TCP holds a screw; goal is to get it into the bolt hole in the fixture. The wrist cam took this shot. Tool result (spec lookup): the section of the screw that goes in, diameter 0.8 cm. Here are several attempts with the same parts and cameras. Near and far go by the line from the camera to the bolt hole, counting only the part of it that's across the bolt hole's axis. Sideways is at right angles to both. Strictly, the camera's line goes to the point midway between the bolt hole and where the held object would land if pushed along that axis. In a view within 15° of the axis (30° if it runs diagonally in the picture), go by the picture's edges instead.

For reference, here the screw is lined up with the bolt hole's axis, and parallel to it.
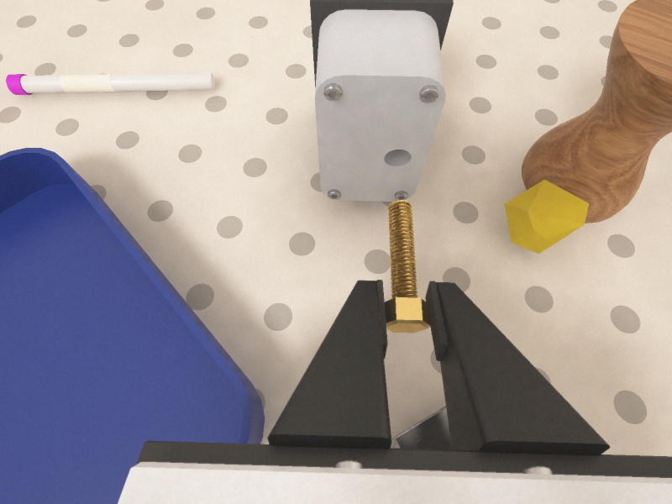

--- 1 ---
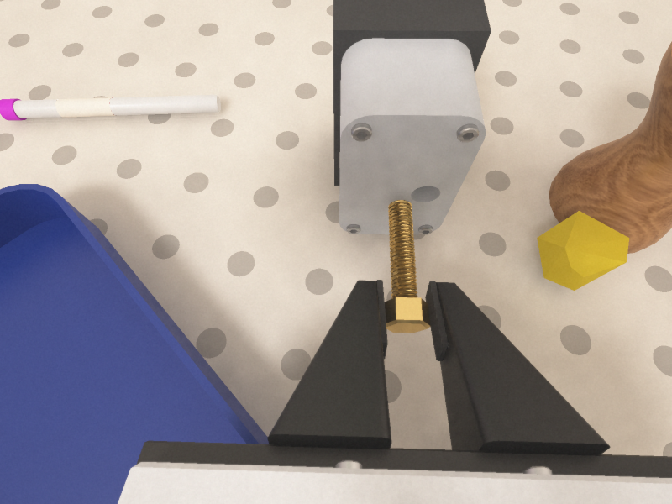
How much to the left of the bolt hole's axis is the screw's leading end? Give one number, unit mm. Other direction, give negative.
8.6
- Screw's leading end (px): [399, 205]
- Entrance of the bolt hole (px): [425, 194]
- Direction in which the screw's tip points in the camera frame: [0.03, -0.91, 0.42]

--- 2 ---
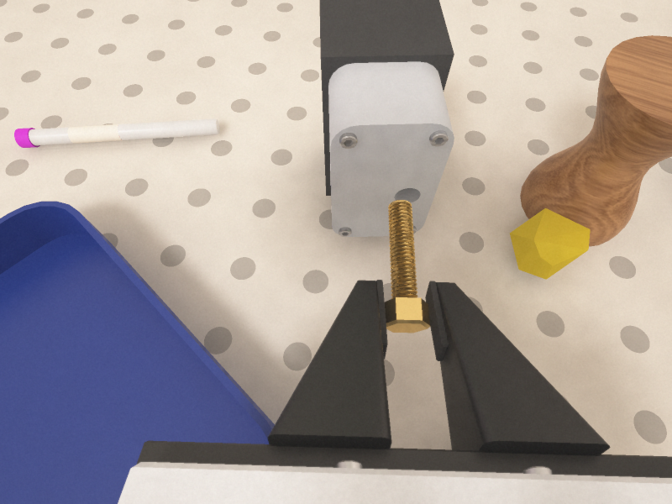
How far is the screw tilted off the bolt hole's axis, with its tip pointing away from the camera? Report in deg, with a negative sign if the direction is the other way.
-3
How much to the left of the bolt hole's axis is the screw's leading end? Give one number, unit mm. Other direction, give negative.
3.0
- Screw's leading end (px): [399, 205]
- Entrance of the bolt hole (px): [407, 196]
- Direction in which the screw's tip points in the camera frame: [0.03, -0.91, 0.42]

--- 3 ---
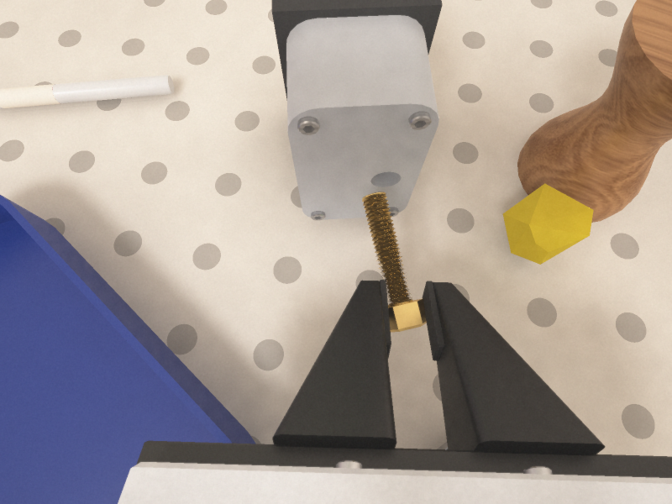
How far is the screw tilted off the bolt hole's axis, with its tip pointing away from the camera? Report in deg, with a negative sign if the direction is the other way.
-14
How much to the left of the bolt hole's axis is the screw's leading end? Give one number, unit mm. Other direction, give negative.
4.3
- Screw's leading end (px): [373, 195]
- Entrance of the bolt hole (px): [385, 179]
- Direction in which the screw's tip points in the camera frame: [-0.23, -0.97, 0.11]

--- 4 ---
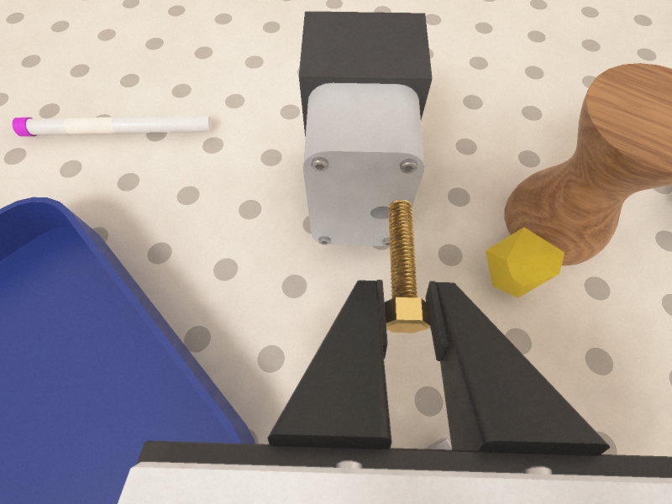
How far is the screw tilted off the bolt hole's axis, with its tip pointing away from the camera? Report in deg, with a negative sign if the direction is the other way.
0
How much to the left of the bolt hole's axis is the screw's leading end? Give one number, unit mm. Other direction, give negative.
-6.1
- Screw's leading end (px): [399, 205]
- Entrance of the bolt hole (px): [382, 213]
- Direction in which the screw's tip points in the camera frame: [0.03, -0.91, 0.42]

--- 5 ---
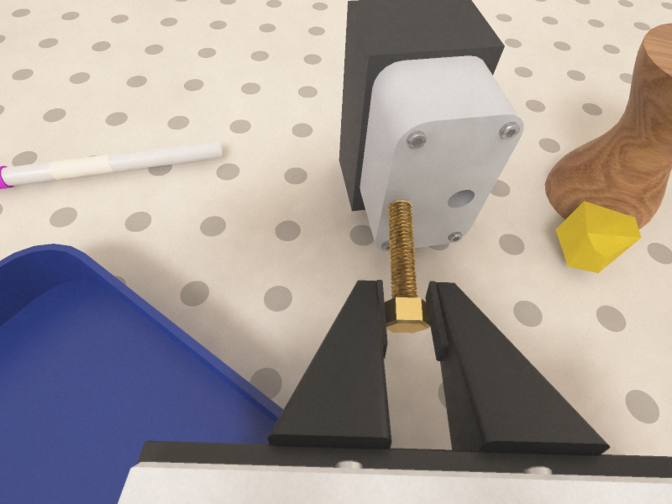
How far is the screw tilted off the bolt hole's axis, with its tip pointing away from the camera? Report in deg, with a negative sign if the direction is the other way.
-2
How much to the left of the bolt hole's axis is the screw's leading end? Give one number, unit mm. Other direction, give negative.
19.5
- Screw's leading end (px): [399, 205]
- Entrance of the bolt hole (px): [460, 199]
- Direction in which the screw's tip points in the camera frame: [0.03, -0.91, 0.42]

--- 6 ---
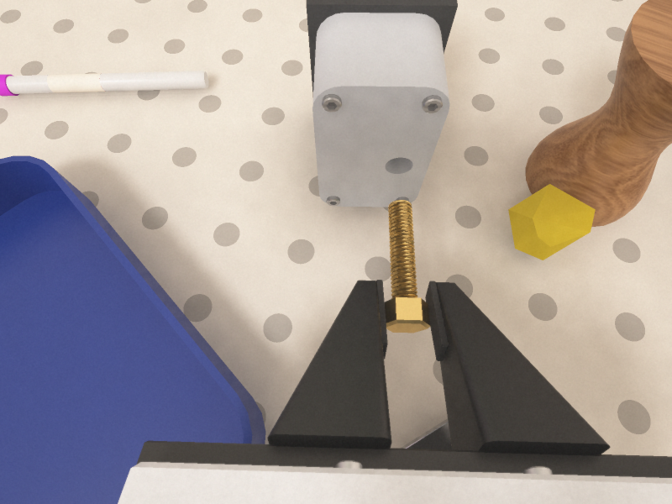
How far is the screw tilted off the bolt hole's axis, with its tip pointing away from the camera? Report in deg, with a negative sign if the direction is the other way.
2
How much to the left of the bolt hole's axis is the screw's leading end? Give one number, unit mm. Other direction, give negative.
0.4
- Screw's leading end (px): [399, 205]
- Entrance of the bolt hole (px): [398, 166]
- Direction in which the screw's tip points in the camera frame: [0.03, -0.91, 0.42]

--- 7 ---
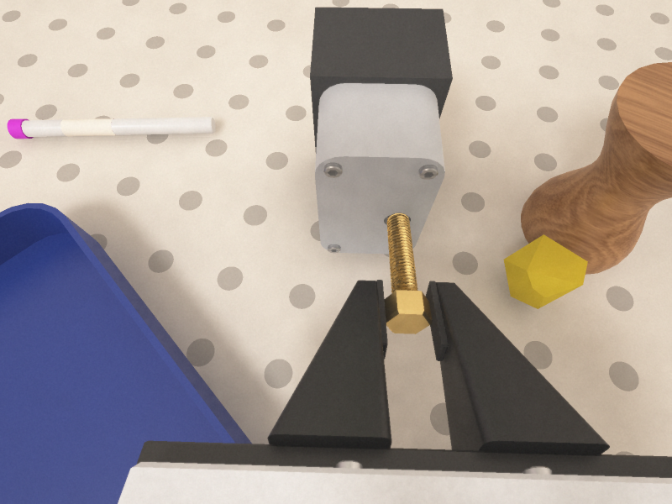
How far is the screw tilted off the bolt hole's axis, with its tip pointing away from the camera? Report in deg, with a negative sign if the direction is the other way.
15
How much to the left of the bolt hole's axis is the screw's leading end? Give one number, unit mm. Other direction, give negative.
-0.3
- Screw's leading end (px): [398, 220]
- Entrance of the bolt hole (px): [397, 220]
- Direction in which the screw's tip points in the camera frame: [0.04, -0.76, 0.65]
